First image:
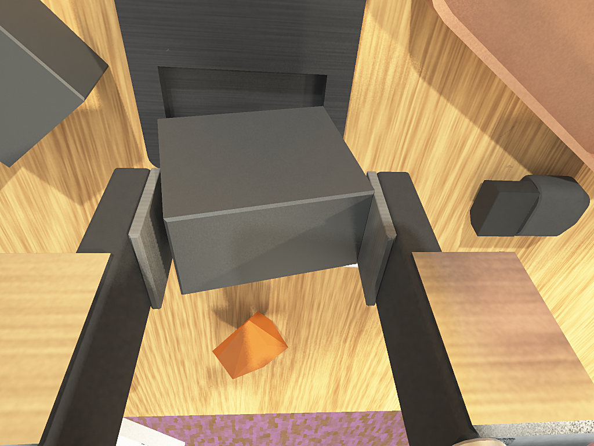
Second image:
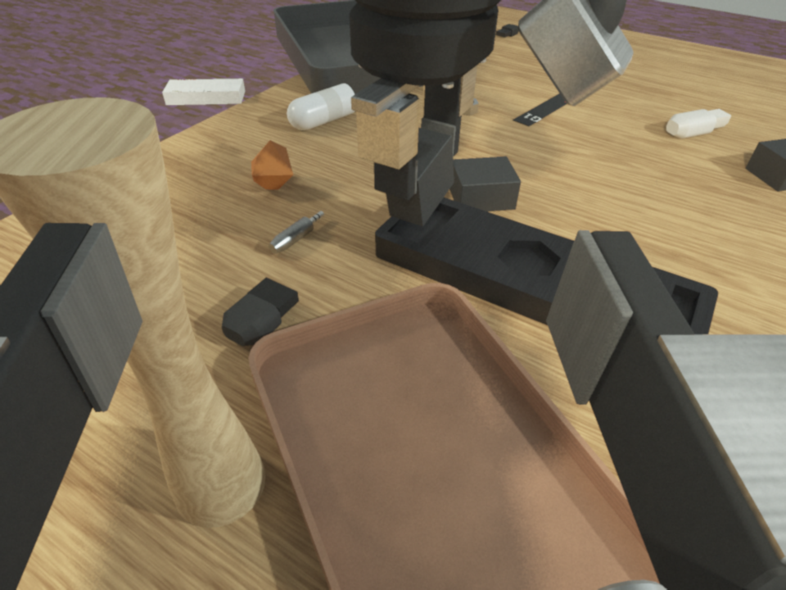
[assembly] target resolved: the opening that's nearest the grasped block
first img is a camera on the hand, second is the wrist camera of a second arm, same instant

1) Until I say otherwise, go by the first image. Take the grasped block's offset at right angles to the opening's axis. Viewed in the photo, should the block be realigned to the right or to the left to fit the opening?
Left
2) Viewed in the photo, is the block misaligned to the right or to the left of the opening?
Right
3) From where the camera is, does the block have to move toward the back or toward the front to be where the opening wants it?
front
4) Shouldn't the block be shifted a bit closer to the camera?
Yes
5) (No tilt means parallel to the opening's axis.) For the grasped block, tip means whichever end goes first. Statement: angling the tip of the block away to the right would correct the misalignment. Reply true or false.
true
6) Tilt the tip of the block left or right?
Right
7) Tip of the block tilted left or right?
Left
